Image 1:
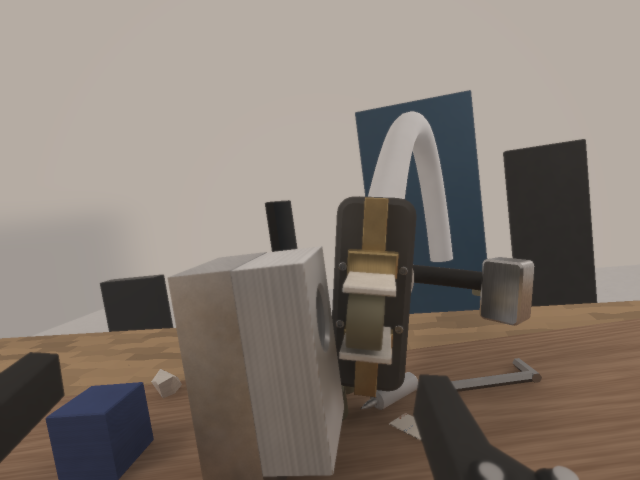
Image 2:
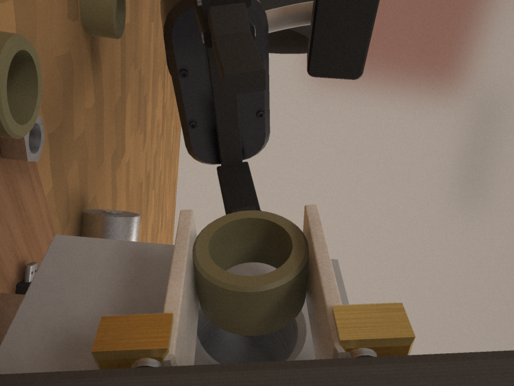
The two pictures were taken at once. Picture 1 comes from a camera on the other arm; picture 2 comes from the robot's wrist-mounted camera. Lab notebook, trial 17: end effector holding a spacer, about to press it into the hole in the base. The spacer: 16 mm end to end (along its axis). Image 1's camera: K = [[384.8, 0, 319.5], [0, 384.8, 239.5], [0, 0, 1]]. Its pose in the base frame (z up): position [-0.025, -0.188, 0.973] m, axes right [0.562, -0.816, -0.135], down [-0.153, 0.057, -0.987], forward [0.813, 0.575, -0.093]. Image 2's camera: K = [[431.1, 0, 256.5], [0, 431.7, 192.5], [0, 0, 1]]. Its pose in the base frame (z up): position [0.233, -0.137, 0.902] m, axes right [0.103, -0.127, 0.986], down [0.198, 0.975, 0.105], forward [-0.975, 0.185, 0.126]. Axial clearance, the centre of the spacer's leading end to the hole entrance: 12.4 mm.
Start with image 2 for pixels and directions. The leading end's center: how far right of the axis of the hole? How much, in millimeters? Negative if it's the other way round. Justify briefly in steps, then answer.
Leading end at (252, 290), hole at (248, 320)
Gap along the axis ≈ 12.4 mm
Pushed straight in, it lands at (245, 319)
Its miss has a component of 3.4 px left
Scale that way ≈ 3.56 px/mm
Offset = 3.4 / 3.56 = 1.0 mm
Answer: -1.0

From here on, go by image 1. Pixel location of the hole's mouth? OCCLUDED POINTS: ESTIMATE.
(323, 317)

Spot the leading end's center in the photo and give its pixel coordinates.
(348, 317)

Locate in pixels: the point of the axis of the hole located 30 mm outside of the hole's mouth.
(385, 311)

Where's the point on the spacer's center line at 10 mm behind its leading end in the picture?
(369, 319)

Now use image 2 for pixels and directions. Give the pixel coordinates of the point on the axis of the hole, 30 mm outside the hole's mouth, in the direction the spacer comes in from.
(267, 243)

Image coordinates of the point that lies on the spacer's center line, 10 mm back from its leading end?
(251, 263)

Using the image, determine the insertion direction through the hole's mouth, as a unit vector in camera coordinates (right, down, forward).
[-0.16, 0.79, 0.59]

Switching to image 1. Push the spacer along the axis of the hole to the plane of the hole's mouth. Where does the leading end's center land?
(323, 319)
